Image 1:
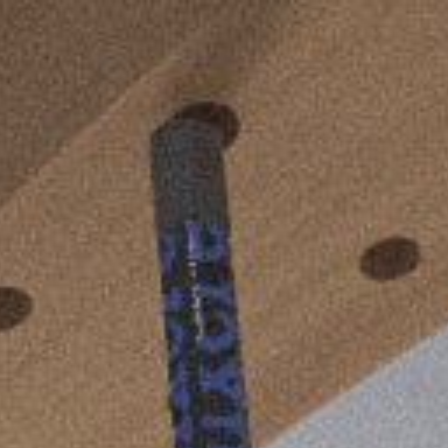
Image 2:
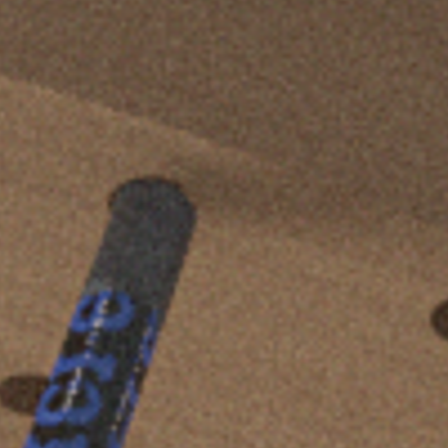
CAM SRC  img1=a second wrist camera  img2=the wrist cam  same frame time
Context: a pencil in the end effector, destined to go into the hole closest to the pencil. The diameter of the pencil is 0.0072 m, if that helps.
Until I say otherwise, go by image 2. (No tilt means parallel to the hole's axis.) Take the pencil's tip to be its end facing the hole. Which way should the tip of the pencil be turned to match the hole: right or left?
Left
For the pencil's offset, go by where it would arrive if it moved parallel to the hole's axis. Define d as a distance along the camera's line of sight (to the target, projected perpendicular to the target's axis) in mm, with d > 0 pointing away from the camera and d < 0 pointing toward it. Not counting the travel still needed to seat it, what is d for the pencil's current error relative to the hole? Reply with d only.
-2.7
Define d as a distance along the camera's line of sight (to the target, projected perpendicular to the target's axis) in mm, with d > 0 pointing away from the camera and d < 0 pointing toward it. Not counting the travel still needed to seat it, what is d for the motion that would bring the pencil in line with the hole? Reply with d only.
2.7
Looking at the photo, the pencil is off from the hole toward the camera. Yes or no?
Yes
